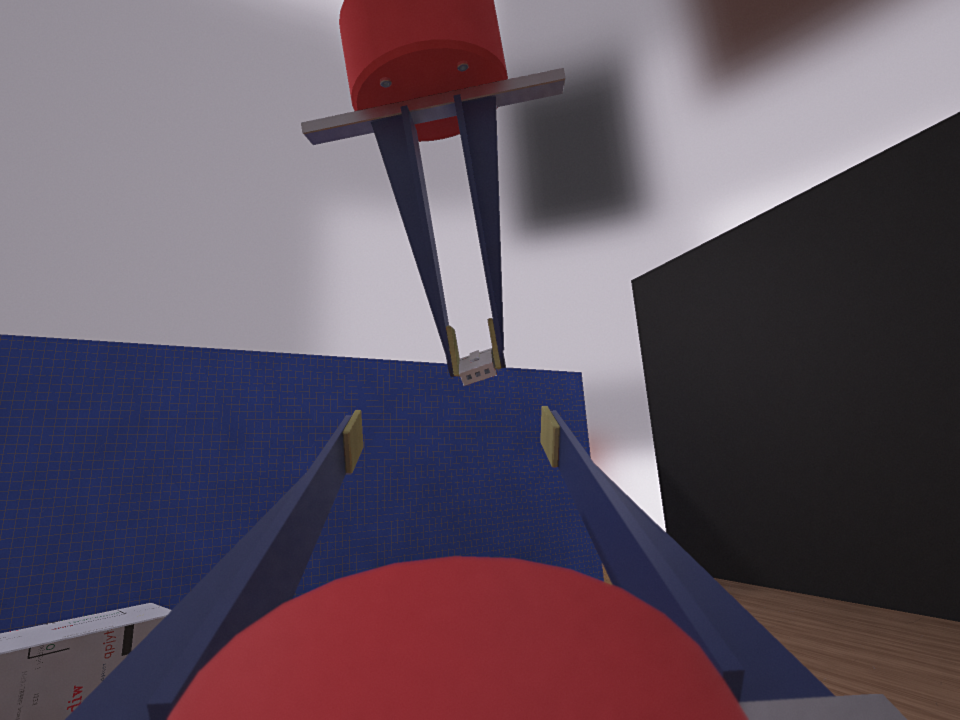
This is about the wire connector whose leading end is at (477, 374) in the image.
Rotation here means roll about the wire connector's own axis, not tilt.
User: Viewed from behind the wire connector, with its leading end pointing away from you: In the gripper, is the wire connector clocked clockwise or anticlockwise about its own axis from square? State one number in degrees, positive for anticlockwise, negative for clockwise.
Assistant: -9

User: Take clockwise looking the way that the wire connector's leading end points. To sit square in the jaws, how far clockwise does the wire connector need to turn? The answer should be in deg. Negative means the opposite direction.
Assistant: -9

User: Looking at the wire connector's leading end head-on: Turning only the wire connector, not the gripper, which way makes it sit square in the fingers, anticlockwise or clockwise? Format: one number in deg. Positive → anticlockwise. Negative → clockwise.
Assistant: -9
